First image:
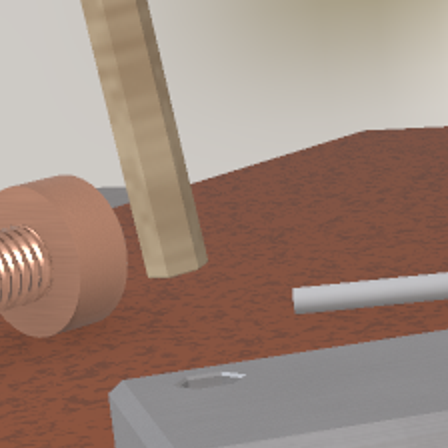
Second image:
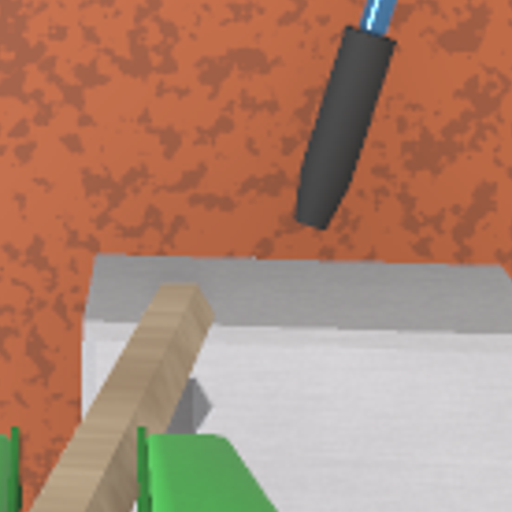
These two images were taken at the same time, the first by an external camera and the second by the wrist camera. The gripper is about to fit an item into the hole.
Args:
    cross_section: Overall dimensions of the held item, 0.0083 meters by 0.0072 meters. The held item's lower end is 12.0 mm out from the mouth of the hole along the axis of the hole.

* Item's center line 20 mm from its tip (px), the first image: (142, 119)
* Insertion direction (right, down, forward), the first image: [0.12, 0.93, 0.35]
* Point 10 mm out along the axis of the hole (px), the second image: (177, 431)

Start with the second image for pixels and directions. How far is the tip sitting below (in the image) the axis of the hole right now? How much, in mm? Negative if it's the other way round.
-14.9

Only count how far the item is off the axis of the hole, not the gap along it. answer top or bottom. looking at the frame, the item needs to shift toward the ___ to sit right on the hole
bottom
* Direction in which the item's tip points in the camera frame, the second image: [0.20, -0.16, 0.97]

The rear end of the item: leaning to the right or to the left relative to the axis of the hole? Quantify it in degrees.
7 degrees left

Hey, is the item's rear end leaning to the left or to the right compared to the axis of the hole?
Left
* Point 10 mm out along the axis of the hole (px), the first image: (200, 302)
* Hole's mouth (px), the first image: (209, 380)
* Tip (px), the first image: (178, 270)
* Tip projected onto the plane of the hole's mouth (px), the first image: (189, 359)
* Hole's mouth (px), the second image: (176, 407)
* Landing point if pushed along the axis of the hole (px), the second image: (179, 290)
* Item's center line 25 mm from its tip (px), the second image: (152, 368)
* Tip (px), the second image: (179, 313)
